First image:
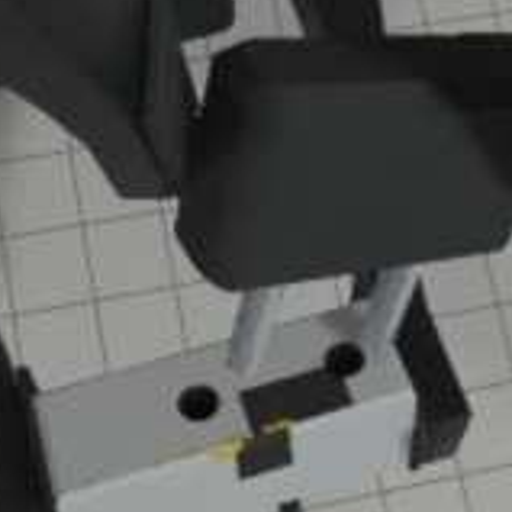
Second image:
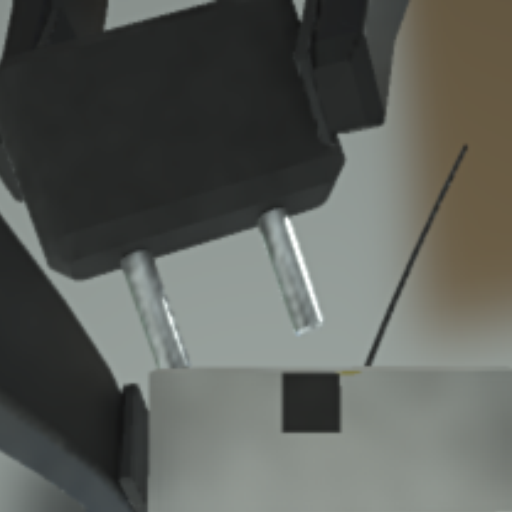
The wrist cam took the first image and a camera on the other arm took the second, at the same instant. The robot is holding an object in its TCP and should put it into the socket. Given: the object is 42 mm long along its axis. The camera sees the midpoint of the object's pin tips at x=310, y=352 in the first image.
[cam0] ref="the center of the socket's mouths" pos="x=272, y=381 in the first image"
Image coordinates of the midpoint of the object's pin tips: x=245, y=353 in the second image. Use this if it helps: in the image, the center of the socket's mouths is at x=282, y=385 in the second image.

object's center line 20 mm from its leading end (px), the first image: x=354, y=223
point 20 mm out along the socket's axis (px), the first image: x=265, y=287
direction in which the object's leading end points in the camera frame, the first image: [-0.25, 0.77, 0.58]
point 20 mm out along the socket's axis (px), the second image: x=281, y=238
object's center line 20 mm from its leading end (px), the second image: x=194, y=206
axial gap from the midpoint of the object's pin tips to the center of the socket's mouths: 4 mm
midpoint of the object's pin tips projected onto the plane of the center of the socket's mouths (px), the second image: x=245, y=386
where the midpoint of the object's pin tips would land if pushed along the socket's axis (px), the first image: x=310, y=371
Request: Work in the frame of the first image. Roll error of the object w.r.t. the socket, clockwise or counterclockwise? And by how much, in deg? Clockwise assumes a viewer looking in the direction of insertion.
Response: 8° counterclockwise
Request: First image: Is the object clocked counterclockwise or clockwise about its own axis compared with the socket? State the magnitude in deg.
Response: 8° counterclockwise
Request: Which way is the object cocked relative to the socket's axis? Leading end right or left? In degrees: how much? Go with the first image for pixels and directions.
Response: 16° left
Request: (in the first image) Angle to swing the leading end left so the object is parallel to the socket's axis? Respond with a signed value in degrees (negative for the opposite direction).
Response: -16
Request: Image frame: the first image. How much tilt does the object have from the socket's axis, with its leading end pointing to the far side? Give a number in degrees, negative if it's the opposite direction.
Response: -15
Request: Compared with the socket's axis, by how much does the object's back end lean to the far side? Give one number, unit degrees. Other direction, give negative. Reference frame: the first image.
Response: +15
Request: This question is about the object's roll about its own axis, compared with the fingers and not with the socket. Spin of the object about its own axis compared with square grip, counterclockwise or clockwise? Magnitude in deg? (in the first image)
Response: 29° counterclockwise
